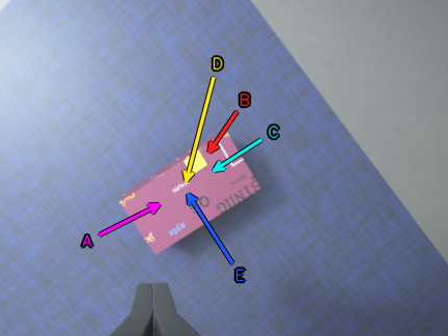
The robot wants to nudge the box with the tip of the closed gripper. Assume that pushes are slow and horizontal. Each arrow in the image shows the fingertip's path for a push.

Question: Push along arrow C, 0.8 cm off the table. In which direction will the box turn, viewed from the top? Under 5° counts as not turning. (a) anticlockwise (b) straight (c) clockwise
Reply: b
